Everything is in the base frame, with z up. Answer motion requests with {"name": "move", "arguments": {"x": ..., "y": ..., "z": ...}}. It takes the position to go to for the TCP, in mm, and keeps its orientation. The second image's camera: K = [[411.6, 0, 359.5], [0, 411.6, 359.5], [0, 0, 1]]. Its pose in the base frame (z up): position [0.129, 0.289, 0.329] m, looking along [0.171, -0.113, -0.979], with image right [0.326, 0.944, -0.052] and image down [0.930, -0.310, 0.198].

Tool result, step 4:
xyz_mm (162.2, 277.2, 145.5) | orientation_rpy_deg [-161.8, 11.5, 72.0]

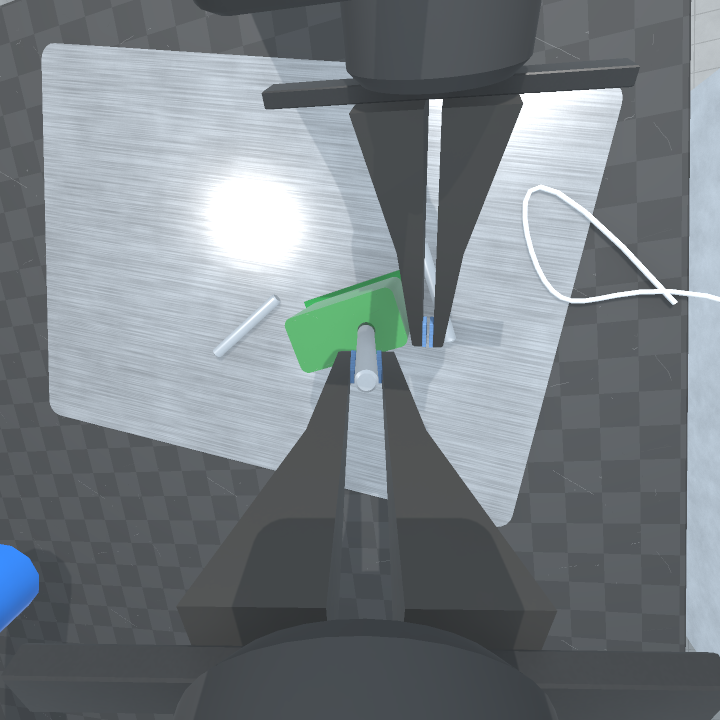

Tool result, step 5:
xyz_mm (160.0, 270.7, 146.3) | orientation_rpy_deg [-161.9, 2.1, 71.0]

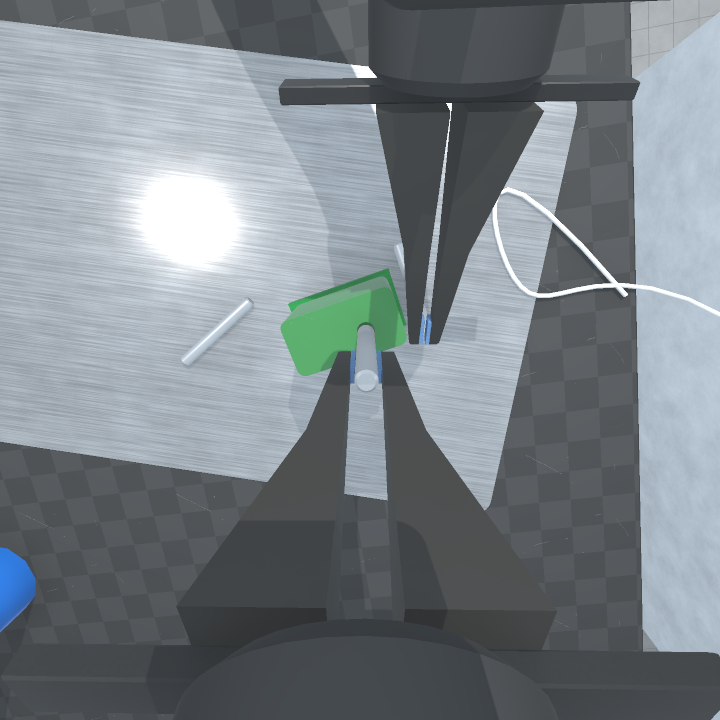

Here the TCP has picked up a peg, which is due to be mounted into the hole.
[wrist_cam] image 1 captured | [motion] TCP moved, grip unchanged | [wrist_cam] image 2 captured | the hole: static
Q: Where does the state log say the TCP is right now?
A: (160.0, 270.7, 146.3)

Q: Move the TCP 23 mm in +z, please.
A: {"name": "move", "arguments": {"x": 160.0, "y": 270.7, "z": 169.3}}

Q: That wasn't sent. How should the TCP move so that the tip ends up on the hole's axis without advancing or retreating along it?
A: {"name": "move", "arguments": {"x": 159.7, "y": 270.8, "z": 146.3}}
